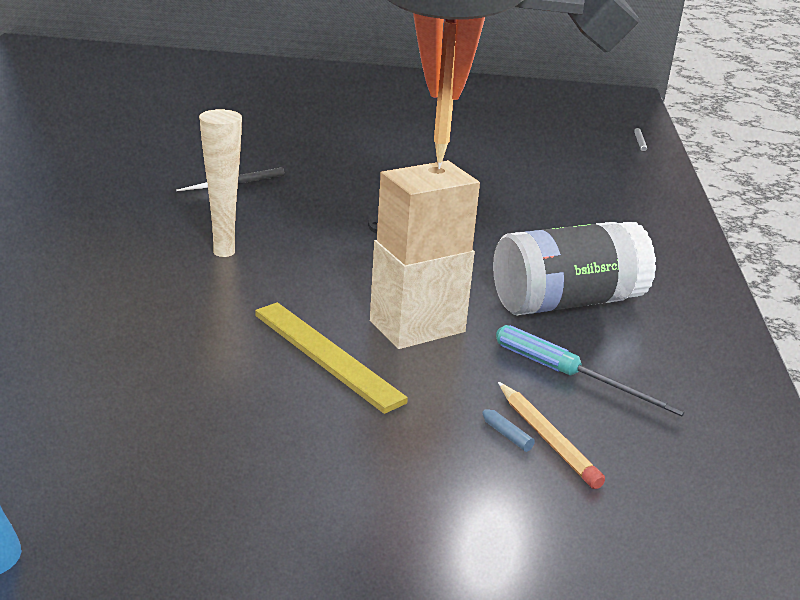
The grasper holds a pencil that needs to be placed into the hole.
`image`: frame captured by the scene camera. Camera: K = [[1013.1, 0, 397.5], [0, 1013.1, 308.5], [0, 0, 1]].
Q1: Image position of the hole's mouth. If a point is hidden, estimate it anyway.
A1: (436, 170)
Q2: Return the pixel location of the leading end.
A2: (439, 168)
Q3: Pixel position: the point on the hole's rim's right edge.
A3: (445, 171)
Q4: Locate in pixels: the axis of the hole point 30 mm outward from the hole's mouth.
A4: (441, 119)
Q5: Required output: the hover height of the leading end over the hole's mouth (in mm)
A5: 1.1
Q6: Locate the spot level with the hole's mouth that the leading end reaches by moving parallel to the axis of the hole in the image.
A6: (438, 170)
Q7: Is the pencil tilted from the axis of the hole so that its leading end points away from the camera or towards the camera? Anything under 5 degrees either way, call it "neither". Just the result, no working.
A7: neither
